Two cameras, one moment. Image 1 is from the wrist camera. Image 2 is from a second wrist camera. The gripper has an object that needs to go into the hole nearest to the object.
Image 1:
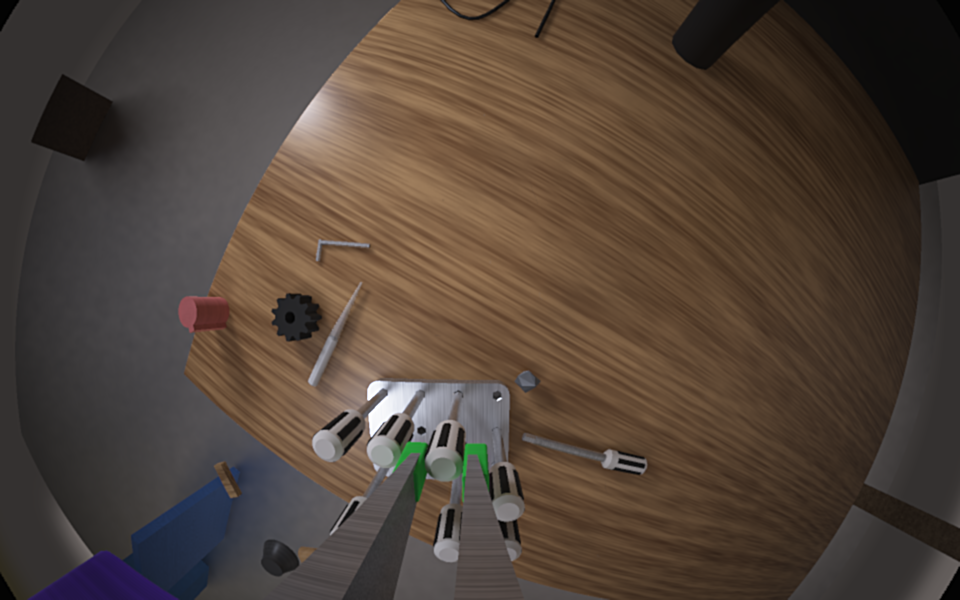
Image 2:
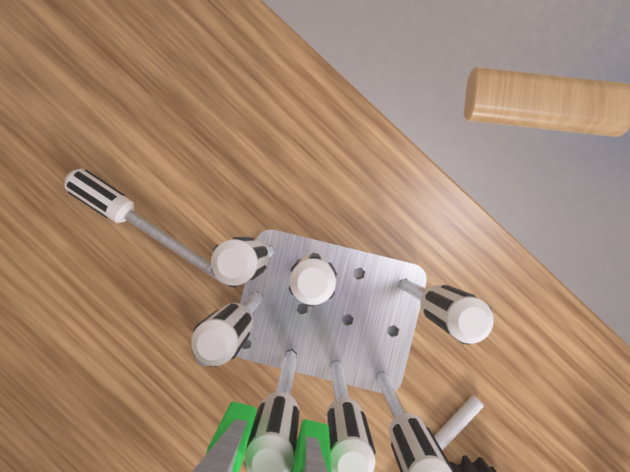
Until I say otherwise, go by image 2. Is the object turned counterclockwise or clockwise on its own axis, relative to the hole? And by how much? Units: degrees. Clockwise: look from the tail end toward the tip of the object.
0°

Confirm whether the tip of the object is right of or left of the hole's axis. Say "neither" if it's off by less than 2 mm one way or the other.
neither

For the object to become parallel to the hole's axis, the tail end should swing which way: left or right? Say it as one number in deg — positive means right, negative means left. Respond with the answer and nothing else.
0
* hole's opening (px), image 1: (458, 395)
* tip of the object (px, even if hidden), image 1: (458, 395)
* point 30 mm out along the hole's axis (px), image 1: (456, 406)
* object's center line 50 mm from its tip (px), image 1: (454, 416)
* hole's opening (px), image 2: (290, 355)
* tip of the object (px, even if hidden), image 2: (290, 356)
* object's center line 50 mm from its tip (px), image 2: (284, 385)
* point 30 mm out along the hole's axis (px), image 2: (287, 371)
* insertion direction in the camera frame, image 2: [0.00, 0.00, 1.00]
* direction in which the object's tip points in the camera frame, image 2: [0.00, 0.00, 1.00]
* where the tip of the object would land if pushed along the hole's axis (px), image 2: (290, 355)
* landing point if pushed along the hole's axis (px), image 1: (458, 395)

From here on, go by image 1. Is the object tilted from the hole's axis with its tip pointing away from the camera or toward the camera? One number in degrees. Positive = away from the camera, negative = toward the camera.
0
